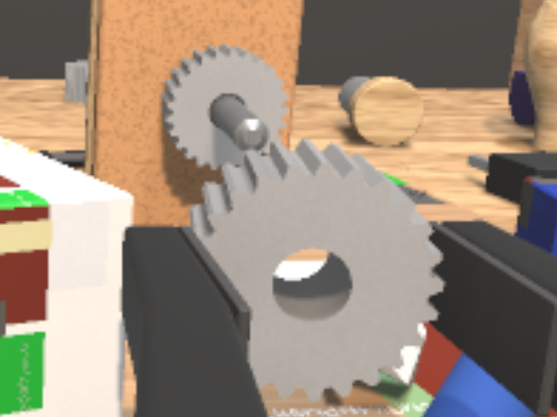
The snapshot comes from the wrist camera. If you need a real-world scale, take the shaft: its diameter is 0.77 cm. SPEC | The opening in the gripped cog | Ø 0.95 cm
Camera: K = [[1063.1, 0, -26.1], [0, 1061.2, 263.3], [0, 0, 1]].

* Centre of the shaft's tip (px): [252, 137]
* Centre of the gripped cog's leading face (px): [293, 247]
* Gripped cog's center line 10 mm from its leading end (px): [303, 267]
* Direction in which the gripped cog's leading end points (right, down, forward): [0.16, -0.27, 0.95]
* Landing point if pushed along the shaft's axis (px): [207, 134]
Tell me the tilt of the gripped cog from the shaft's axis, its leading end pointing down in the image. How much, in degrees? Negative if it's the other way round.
1
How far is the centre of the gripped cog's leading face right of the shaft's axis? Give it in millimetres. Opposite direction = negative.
-10
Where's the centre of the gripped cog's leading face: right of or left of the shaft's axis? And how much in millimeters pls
10 mm left
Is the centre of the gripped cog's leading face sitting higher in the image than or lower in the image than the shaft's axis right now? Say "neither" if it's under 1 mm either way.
neither
